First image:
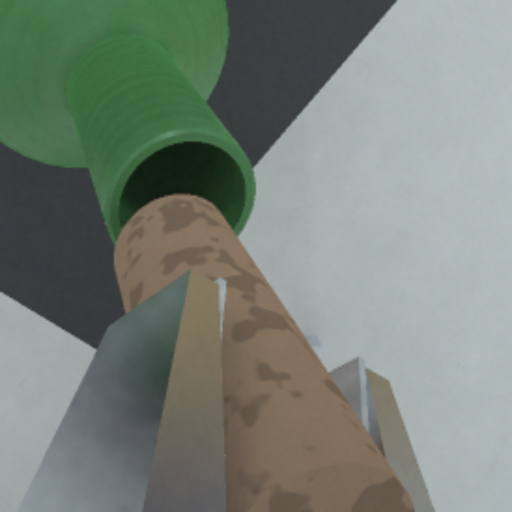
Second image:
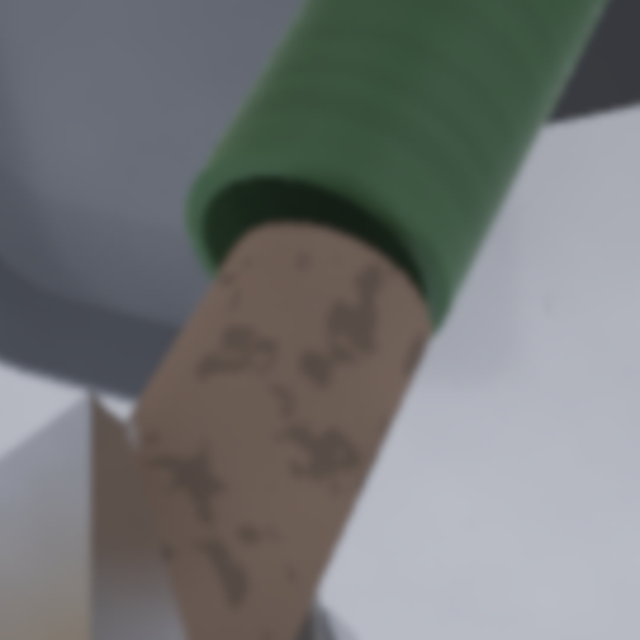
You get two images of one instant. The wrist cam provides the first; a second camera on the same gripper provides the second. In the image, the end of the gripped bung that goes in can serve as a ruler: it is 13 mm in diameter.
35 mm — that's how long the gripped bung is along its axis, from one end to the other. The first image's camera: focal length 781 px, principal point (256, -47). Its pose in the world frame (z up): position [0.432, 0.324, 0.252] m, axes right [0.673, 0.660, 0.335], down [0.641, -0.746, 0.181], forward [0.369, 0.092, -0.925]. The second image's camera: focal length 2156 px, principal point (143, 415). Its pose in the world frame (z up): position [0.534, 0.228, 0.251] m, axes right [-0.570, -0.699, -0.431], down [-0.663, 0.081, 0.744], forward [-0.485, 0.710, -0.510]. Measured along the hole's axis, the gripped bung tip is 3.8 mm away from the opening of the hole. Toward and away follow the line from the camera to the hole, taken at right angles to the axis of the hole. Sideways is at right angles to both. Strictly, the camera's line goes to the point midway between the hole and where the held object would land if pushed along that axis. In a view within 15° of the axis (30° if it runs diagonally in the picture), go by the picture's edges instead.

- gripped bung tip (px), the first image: (172, 249)
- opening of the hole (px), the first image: (184, 202)
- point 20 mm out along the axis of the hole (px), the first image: (245, 319)
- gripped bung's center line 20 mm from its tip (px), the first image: (234, 387)
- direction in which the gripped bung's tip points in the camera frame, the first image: [-0.33, -0.18, 0.92]
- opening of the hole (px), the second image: (312, 264)
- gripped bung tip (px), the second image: (329, 301)
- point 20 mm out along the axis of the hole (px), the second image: (161, 537)
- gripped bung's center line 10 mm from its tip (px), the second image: (255, 439)
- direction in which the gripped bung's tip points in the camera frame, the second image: [0.43, -0.74, 0.51]
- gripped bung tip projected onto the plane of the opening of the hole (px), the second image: (356, 252)
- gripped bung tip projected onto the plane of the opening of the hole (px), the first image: (164, 229)

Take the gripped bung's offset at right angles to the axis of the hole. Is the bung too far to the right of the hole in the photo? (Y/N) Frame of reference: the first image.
N

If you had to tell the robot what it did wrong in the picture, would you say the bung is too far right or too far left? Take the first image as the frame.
I'd say it's too far left.

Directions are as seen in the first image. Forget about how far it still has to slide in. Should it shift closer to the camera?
Yes

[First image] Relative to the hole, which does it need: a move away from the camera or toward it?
toward

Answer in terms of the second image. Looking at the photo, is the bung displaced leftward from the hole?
No
